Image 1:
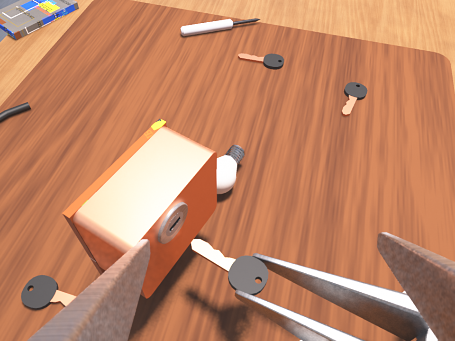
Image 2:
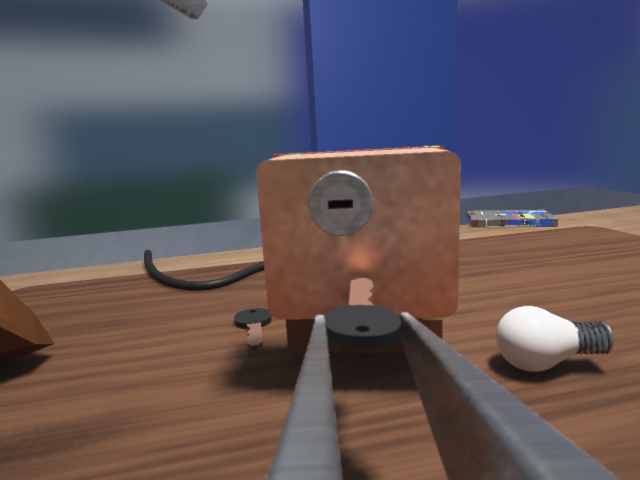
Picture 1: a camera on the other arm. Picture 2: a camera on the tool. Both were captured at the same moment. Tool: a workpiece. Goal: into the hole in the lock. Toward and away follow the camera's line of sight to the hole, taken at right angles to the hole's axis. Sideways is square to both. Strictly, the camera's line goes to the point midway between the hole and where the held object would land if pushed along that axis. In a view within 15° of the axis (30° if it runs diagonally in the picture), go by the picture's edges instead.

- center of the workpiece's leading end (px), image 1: (192, 242)
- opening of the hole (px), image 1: (174, 224)
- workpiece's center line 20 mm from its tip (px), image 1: (221, 259)
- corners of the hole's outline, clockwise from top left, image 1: (179, 216), (180, 219), (169, 232), (169, 229)
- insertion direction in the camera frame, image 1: [-0.85, -0.44, 0.30]
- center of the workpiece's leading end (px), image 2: (362, 281)
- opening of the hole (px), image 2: (340, 204)
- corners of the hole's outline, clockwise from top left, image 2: (327, 200), (352, 199), (353, 208), (328, 209)
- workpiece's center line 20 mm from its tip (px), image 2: (362, 301)
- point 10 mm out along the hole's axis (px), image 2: (338, 208)
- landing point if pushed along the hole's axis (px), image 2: (362, 277)
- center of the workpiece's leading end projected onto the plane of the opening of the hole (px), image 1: (186, 238)
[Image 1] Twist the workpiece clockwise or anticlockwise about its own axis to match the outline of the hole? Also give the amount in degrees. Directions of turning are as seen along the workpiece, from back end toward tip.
2 deg anticlockwise
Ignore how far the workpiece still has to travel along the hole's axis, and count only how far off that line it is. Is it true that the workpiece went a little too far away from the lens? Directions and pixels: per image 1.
Yes
